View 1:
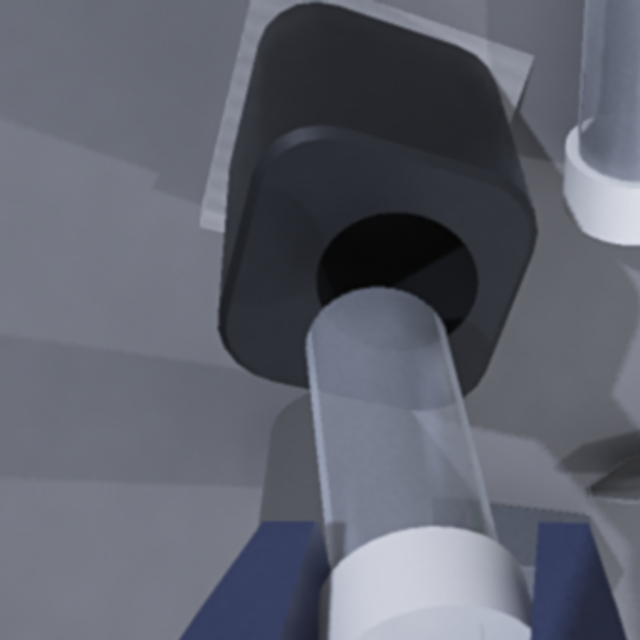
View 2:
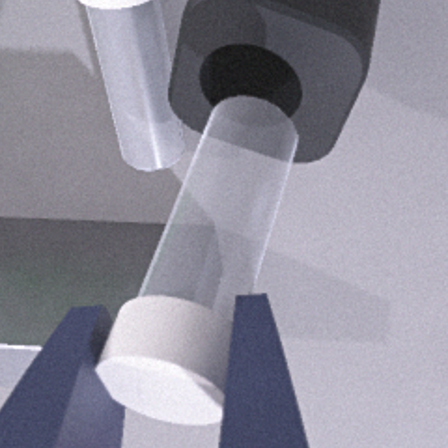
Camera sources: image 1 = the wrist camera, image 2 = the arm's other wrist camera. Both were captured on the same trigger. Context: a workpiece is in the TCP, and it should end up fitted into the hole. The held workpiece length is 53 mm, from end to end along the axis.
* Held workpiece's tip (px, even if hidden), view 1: (376, 343)
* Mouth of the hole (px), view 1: (398, 284)
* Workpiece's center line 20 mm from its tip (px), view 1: (395, 449)
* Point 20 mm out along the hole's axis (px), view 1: (409, 378)
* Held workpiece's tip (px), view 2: (254, 127)
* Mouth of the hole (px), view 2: (250, 87)
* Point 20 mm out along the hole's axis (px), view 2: (227, 165)
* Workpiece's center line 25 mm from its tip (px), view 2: (216, 237)
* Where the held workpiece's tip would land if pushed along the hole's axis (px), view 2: (267, 85)
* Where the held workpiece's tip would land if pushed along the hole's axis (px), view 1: (372, 291)

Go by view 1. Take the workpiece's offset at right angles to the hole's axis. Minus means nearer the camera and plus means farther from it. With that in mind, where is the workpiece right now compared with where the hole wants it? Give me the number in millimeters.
+0.7 mm

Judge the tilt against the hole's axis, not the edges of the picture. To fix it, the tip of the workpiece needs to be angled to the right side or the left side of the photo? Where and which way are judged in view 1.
It needs to be angled to the right side.

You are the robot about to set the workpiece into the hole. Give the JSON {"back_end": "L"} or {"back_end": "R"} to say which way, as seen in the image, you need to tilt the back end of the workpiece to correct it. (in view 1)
{"back_end": "L"}

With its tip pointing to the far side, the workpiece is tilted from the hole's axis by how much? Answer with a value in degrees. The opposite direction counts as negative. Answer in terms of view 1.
0
